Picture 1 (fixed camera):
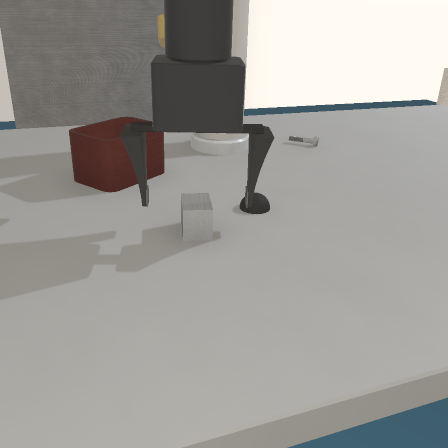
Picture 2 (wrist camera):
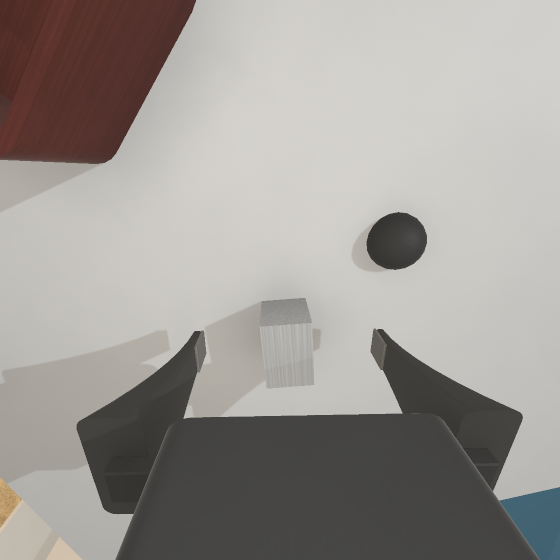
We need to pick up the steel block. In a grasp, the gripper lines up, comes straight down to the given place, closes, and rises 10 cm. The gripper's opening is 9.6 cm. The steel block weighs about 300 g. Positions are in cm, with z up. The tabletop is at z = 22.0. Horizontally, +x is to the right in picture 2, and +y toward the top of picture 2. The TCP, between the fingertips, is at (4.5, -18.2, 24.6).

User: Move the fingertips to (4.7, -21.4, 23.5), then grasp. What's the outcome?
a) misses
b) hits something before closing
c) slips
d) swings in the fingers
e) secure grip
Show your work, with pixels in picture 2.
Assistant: Open fingertips: (216, 374) and (363, 372)
Their height above the table: 1.5 cm
Way in: clear.
The fingers overlap it by 1.7 cm from their tips.
Width at the pads: 2.8 cm
Once gripped, the pads press on it head-on.
Weight: about 300 g
Center of mass: (286, 341), 2.0 cm horizontally from the middle of where it's gripped
The pads can hold that.
Answer: e
